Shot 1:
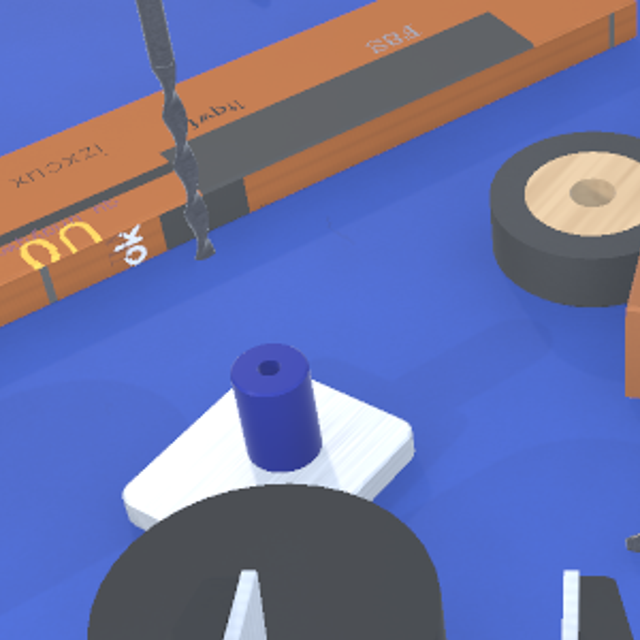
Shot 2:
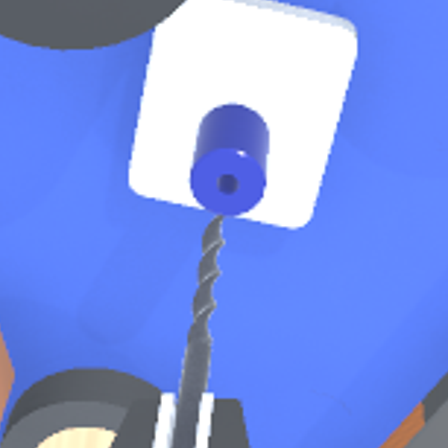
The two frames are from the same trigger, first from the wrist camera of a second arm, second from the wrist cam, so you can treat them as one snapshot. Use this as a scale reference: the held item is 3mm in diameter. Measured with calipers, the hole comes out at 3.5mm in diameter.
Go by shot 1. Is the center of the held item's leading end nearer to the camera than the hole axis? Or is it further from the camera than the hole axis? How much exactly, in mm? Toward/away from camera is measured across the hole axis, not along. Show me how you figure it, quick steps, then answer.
Shot 1: leading end at [205, 255], hole at [269, 368]
Shot 2: leading end at [216, 222], hole at [227, 184]
Let g be the gap along the axis, d the offset away from shot 1's camera, and s the offset to the right in shot 1
s ≈ -5.5 mm
In shot 1 it looks 16.3 mm out along the axis: 0.75 g + 0.66 d + 0.01 s = 16.3
In shot 2 it looks -0.8 mm across the axis (right is positive): 0.67 d - 0.75 s = -0.8
Solving: g = 28.3 mm, d = -7.4 mm
Answer: nearer, 7.4 mm
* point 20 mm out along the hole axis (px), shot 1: [248, 263]
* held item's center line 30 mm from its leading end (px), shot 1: [162, 61]
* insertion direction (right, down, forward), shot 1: [0.01, 0.65, 0.76]
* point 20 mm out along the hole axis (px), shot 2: [218, 250]
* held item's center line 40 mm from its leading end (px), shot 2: [191, 402]
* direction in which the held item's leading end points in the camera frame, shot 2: [0.00, -0.60, 0.80]
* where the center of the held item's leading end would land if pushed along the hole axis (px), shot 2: [228, 129]
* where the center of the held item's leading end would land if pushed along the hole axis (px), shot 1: [239, 407]
